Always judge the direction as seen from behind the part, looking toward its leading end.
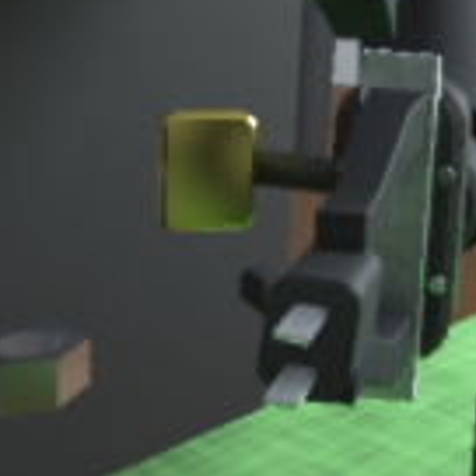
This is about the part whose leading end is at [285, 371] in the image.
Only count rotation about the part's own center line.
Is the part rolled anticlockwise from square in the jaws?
Yes
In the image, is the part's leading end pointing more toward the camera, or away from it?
Toward
